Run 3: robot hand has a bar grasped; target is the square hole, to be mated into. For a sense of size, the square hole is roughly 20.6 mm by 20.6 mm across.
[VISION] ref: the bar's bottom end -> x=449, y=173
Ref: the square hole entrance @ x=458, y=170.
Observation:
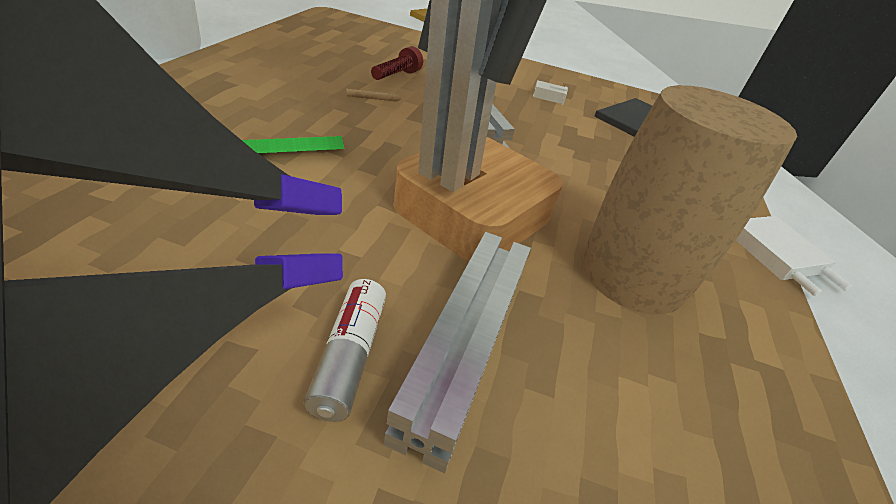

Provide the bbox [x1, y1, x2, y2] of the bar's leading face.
[418, 156, 479, 192]

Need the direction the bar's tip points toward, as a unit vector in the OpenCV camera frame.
[-0.11, 0.73, 0.68]

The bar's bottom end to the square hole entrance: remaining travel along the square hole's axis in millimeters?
6.3 mm

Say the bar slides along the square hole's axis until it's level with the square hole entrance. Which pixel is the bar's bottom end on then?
x=447, y=185

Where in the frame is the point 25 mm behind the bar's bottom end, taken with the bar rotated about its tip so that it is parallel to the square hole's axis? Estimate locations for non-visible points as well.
x=458, y=122

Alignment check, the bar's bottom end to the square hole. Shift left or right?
right

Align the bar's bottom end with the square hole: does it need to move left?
no

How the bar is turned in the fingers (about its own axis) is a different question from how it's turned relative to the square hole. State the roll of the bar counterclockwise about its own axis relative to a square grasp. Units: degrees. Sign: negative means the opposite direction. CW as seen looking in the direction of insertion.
0

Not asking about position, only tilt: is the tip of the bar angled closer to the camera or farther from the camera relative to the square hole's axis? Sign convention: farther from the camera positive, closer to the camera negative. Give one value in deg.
3

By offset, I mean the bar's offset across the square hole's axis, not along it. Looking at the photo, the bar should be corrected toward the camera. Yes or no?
No

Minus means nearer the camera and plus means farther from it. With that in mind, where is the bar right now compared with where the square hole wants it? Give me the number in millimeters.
-14.9 mm

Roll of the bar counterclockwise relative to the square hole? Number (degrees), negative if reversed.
4

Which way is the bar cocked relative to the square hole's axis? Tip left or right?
right

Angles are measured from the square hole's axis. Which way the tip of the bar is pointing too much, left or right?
It points too much to the right.

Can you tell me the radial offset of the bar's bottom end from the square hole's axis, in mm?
15.4

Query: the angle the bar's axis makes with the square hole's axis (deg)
3
